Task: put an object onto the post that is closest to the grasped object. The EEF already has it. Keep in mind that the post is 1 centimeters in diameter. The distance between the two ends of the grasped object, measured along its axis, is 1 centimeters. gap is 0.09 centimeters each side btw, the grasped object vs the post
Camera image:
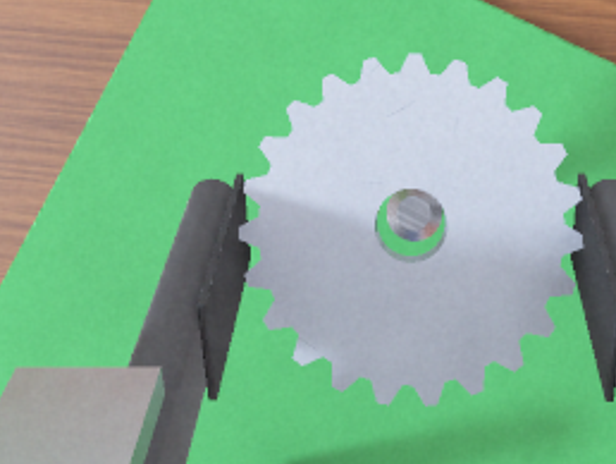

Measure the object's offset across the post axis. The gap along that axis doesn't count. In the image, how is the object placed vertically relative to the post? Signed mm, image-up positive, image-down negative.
-1.2 mm
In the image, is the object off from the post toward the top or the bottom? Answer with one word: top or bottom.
bottom
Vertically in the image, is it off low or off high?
Low
